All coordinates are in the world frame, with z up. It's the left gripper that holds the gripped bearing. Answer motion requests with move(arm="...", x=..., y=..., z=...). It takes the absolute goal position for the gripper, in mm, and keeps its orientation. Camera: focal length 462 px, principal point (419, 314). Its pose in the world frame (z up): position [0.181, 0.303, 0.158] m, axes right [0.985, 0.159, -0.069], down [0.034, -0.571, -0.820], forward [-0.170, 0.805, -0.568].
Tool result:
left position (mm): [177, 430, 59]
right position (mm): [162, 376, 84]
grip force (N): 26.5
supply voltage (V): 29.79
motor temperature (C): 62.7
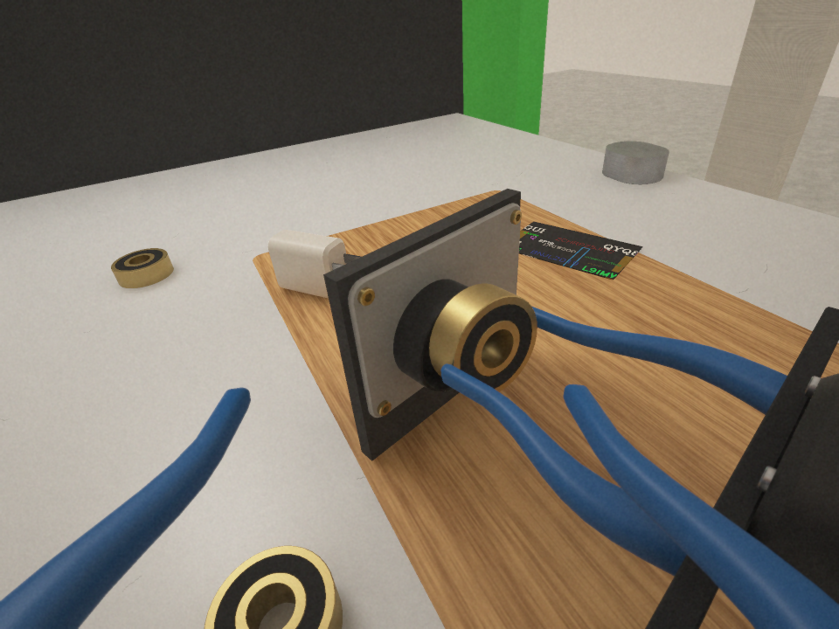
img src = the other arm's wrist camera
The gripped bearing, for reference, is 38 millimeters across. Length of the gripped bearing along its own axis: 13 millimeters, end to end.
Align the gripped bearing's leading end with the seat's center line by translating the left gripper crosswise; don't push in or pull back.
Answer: move(arm="left", x=177, y=430, z=51)
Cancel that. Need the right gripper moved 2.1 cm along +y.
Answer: move(arm="right", x=162, y=397, z=84)
